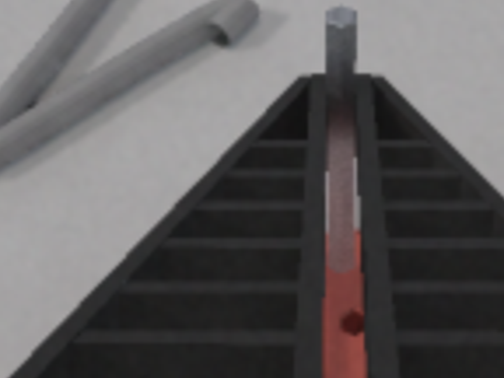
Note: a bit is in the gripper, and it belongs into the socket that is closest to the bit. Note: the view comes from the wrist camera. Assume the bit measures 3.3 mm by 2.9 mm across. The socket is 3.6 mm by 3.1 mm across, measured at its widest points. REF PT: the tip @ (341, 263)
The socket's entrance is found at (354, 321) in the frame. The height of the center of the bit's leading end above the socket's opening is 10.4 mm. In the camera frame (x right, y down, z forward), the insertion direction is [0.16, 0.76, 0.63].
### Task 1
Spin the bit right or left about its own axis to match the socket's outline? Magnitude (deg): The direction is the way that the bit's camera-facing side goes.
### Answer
Unclear from this view: probably between 24° left and 11° right. I'd look again from closer, or from another side.

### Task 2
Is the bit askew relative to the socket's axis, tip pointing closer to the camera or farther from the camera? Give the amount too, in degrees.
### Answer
0°
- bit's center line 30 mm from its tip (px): (341, 54)
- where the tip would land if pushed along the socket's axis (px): (354, 321)
